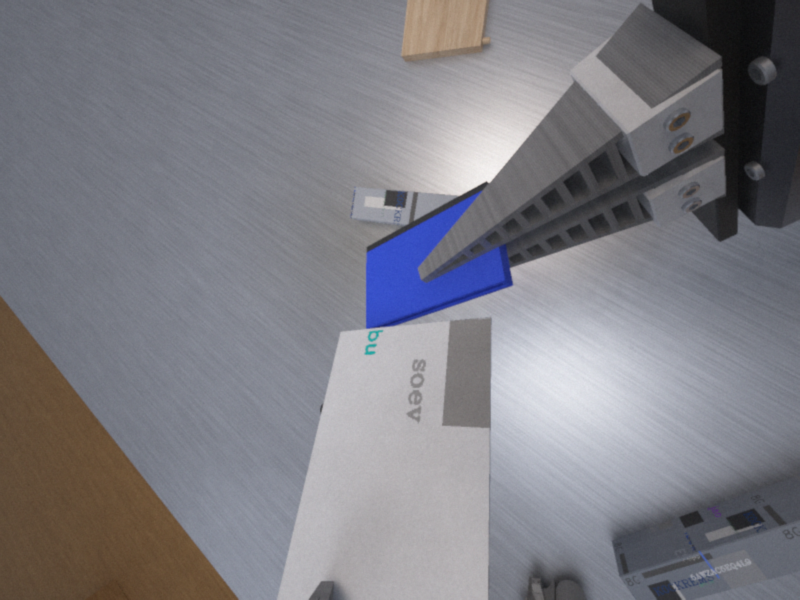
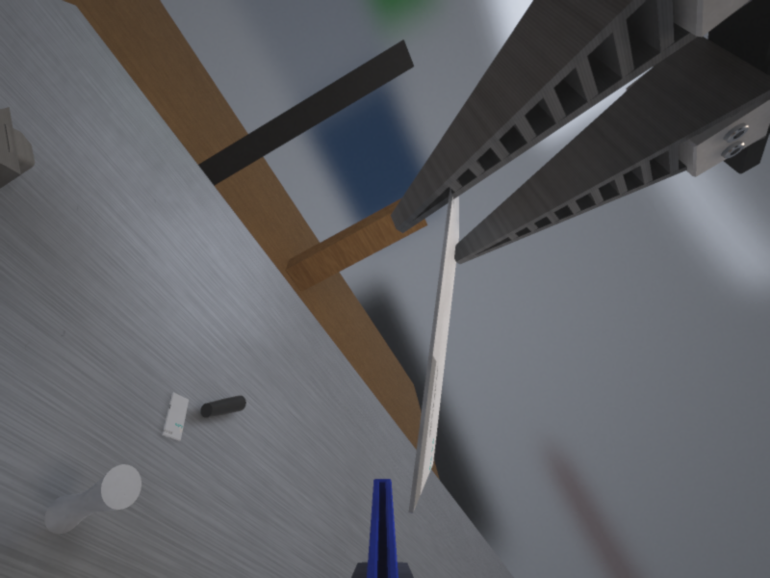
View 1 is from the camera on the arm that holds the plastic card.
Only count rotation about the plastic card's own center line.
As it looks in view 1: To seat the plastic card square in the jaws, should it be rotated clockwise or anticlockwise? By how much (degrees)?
28° clockwise

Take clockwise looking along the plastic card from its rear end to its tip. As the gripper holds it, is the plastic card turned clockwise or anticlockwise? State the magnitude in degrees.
28° anticlockwise

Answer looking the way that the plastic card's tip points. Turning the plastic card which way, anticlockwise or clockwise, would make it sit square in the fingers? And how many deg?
28° clockwise
